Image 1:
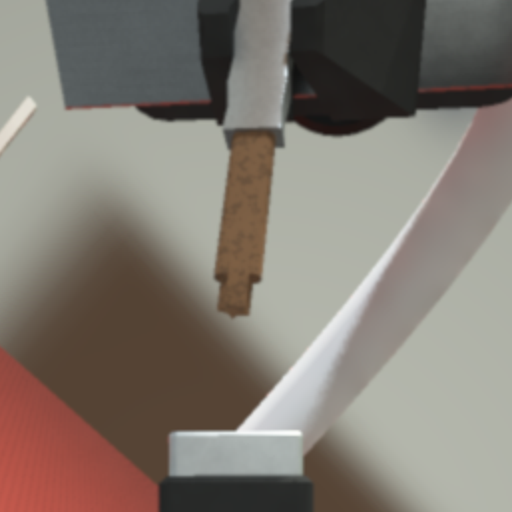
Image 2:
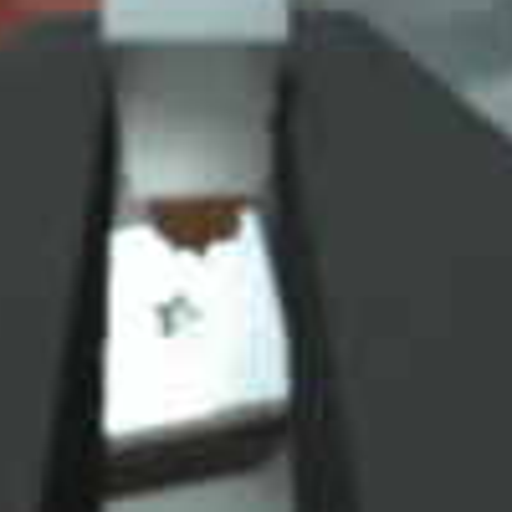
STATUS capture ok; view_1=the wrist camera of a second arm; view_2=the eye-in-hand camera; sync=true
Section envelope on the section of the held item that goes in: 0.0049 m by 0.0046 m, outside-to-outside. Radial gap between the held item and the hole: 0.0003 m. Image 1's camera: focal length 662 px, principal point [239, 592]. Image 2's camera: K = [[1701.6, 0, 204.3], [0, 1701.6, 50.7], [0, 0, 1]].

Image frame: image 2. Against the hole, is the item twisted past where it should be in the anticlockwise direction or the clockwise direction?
clockwise

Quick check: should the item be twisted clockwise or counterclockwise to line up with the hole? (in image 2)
counterclockwise

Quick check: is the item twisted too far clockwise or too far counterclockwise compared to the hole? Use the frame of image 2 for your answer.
clockwise

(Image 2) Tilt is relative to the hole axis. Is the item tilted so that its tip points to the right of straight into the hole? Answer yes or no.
yes

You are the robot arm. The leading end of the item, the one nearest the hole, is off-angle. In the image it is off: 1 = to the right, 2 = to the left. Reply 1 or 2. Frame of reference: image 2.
1

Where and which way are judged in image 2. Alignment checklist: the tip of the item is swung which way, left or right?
right

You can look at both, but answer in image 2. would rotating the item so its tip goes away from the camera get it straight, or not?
no

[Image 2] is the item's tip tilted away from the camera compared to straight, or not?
yes

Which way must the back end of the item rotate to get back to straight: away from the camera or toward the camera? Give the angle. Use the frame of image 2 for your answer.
Away from the camera, 9°

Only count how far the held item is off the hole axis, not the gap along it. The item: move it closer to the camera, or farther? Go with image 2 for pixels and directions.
Closer

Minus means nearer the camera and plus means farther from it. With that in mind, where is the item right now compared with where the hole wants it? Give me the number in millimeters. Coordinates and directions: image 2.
+1 mm

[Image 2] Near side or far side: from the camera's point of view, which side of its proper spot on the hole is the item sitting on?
Far side
